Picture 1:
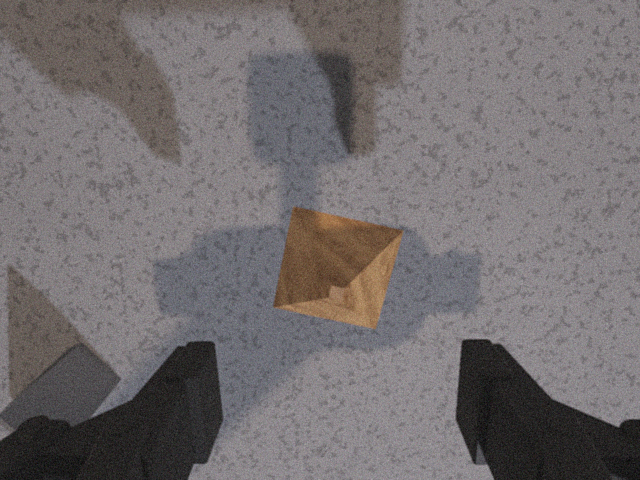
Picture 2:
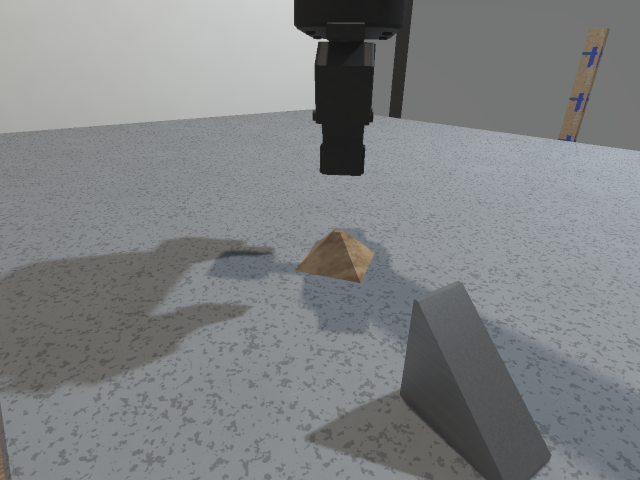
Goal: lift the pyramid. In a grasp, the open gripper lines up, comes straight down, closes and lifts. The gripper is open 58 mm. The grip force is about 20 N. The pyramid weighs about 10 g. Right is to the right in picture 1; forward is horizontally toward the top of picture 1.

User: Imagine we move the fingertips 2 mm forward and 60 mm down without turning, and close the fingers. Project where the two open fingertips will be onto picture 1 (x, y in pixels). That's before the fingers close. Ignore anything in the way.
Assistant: (261, 281) and (412, 279)

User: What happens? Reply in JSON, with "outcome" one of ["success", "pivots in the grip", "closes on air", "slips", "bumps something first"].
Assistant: {"outcome": "slips"}

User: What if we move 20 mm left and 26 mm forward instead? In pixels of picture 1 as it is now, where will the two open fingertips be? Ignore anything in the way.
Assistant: (127, 284) and (380, 281)

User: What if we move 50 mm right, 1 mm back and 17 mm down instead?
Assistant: (410, 350) and (621, 349)

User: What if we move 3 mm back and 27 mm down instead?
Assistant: (243, 334) and (431, 333)
